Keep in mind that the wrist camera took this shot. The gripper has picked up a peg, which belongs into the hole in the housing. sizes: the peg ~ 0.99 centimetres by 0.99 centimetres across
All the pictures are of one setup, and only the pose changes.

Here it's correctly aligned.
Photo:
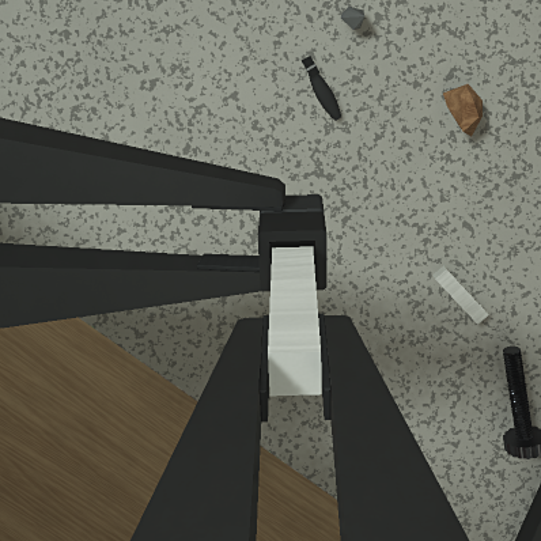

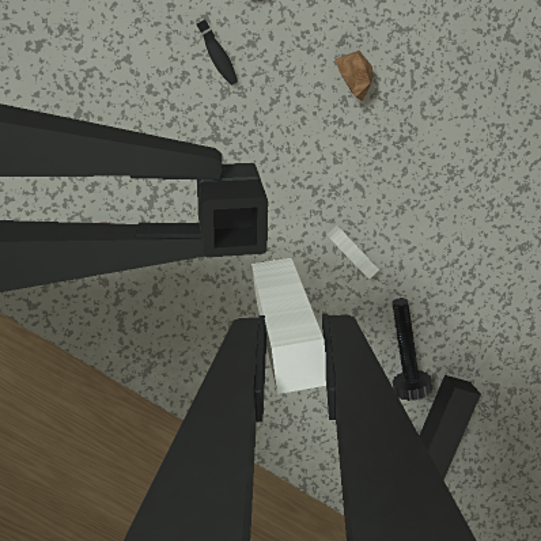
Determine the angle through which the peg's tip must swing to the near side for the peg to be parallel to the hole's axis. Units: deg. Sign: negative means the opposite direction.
11
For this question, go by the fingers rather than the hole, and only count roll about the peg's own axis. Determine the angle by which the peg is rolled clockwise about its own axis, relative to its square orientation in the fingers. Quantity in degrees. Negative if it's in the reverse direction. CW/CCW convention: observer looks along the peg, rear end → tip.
-4
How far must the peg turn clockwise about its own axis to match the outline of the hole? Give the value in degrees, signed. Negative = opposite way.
6
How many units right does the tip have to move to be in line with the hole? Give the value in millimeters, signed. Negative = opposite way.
-6
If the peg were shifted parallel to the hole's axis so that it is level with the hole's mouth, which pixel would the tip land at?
(264, 247)
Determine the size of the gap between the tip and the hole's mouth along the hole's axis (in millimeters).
16 mm

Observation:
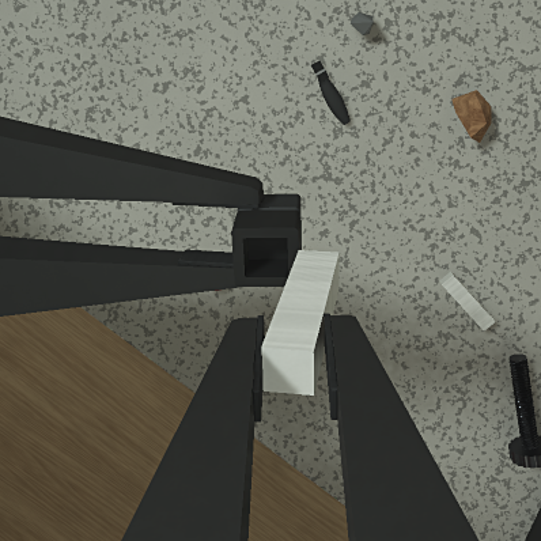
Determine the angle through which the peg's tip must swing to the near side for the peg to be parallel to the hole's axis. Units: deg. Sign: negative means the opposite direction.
1
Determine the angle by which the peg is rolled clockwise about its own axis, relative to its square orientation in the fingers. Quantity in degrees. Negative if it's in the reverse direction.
0
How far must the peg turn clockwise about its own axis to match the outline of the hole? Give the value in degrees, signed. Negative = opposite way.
0
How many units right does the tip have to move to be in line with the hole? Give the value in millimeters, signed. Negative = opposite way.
-13
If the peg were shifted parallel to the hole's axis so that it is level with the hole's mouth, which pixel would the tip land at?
(319, 257)
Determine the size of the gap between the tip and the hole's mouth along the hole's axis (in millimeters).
6 mm

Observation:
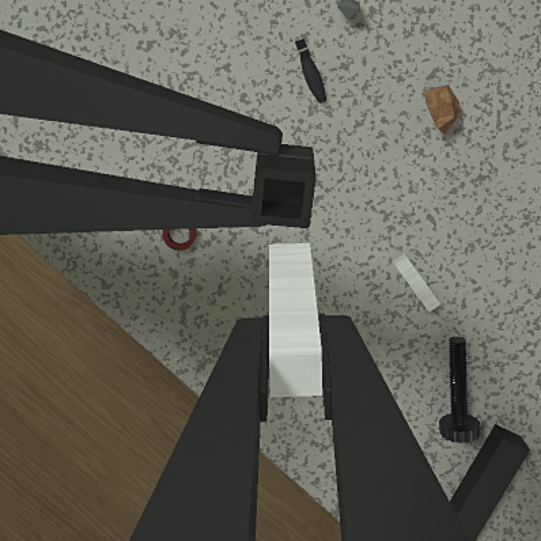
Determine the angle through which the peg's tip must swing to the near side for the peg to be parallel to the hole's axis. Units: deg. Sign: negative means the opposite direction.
-2
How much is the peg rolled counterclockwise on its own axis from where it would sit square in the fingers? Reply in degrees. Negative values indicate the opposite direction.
-1
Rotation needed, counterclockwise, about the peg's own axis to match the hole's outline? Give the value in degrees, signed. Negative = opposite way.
-7
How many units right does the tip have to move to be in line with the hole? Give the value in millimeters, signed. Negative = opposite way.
-2
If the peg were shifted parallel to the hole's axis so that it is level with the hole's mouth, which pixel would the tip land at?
(289, 213)
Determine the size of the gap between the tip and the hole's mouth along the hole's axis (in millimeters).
28 mm

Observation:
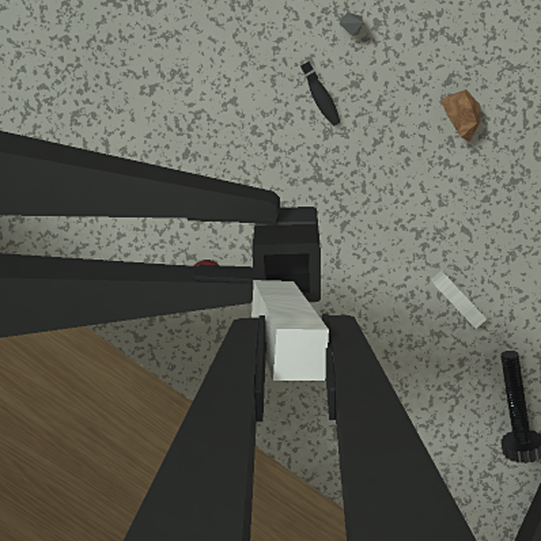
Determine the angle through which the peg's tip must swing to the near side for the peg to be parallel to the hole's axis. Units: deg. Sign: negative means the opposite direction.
18
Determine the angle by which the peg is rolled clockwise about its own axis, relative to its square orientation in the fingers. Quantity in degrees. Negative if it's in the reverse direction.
6
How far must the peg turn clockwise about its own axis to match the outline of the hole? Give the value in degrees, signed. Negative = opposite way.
-7
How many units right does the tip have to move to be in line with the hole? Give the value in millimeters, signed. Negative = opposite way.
4
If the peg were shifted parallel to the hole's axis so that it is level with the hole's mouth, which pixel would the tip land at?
(272, 291)
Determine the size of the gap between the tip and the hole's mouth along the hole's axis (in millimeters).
4 mm

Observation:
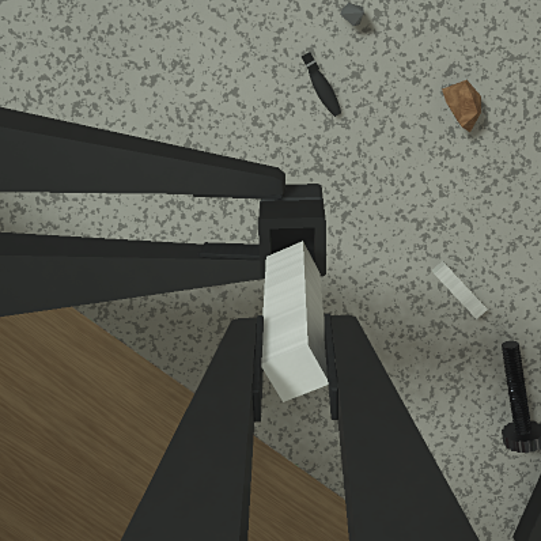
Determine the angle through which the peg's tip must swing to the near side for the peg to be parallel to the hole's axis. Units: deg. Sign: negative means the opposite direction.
0
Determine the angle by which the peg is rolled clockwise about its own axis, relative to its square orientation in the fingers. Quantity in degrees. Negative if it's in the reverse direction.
-24
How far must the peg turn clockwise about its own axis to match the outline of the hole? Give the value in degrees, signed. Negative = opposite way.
24
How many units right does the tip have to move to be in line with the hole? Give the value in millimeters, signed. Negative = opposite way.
0
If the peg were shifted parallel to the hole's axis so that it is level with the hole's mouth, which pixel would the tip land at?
(293, 254)
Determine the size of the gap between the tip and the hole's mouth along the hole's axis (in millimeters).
6 mm

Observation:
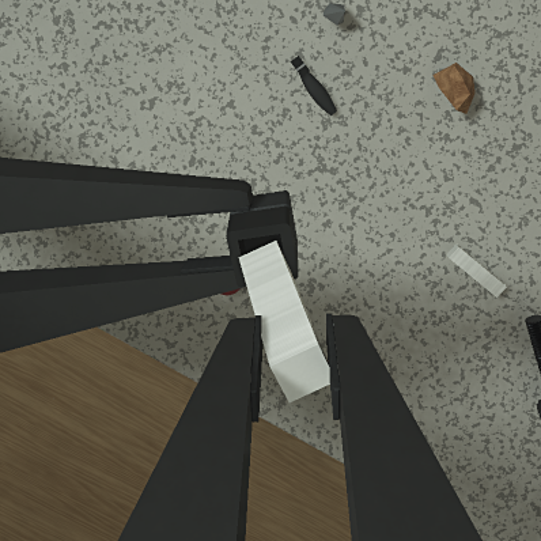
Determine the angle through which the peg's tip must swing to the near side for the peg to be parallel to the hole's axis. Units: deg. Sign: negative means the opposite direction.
0
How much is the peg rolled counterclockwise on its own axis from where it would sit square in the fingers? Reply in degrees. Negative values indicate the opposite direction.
20
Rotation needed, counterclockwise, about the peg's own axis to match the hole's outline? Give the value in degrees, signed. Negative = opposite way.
-13
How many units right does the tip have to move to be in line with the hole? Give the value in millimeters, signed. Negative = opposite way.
-1
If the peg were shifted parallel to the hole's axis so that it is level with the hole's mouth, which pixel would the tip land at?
(266, 240)
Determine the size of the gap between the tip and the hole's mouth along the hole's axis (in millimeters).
13 mm

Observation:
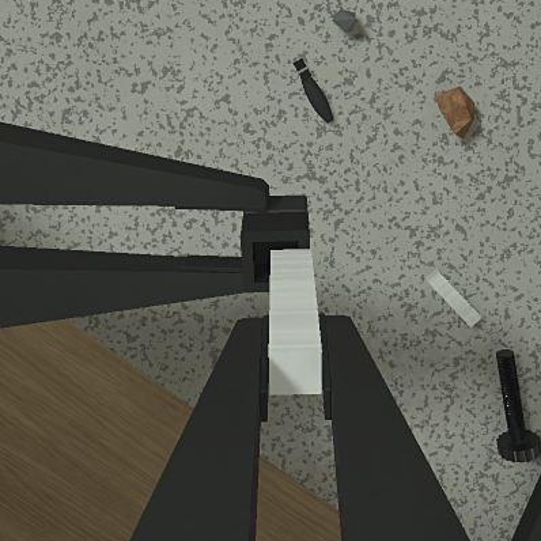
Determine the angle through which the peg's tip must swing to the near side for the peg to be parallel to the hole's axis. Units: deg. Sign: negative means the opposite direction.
1
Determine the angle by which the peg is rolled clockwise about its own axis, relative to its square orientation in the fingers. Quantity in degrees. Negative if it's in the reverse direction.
1
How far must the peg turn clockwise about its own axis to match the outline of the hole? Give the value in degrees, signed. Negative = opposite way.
-1
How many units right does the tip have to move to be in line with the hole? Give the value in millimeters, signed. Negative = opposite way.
-4
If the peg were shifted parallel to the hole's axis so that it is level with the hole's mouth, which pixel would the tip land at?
(291, 266)
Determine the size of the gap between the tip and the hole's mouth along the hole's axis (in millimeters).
1 mm
